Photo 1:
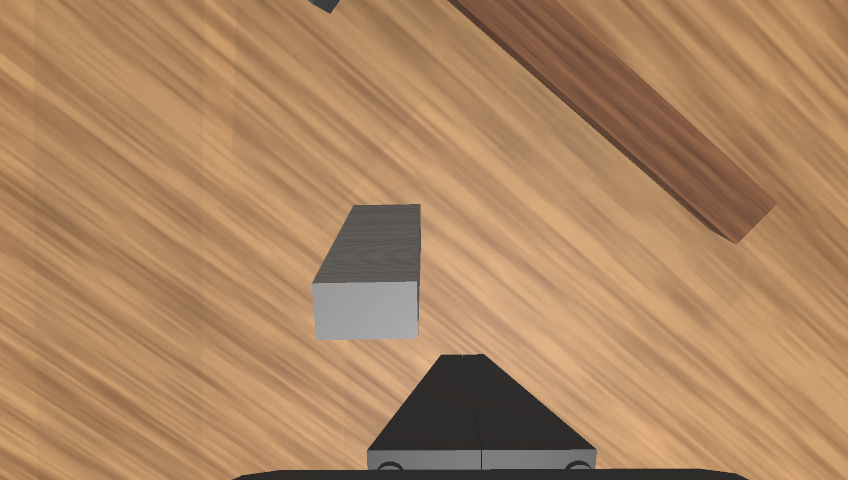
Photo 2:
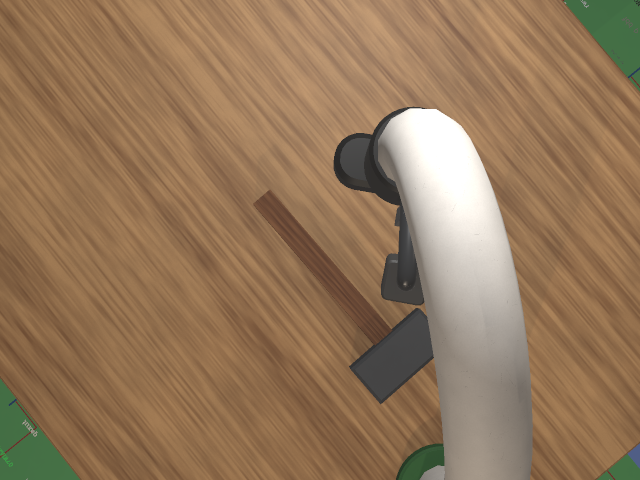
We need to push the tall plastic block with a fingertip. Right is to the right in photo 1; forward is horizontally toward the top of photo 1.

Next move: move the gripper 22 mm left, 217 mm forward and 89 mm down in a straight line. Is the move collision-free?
No.
